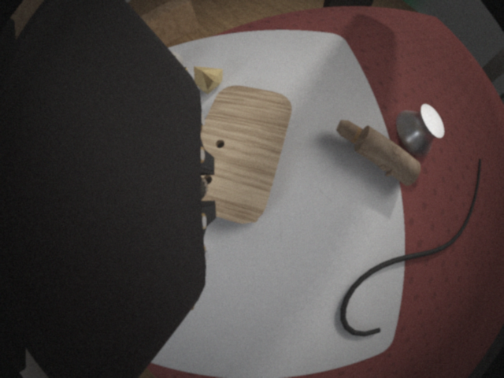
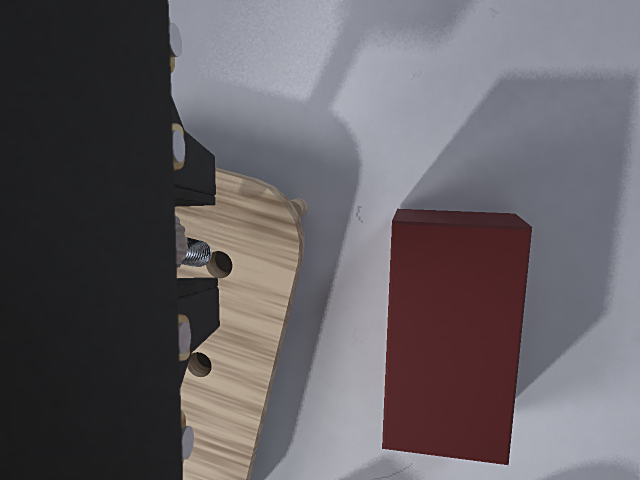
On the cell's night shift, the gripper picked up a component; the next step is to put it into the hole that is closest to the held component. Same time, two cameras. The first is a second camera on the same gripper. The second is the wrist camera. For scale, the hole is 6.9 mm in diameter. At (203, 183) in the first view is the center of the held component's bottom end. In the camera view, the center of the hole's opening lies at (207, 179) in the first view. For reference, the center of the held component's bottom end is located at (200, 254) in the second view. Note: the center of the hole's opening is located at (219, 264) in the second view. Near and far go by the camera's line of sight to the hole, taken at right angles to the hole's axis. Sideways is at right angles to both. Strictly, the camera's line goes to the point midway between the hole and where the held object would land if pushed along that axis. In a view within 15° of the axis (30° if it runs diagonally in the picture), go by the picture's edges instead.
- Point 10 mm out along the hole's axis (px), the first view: (202, 176)
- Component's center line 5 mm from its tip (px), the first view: (201, 184)
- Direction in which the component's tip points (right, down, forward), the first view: [-0.02, -0.15, 0.99]
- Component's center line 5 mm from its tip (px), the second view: (189, 251)
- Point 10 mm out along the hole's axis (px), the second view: (201, 275)
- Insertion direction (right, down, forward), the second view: [0.20, -0.19, 0.96]
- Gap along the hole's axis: 9.0 mm
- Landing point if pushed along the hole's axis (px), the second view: (216, 246)
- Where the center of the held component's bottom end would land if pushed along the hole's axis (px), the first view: (207, 186)
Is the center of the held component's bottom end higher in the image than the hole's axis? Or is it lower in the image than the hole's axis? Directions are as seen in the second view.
Higher
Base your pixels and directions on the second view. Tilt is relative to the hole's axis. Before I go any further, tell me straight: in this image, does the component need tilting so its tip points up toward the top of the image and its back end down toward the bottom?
Yes
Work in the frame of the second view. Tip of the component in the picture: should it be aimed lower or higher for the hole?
higher
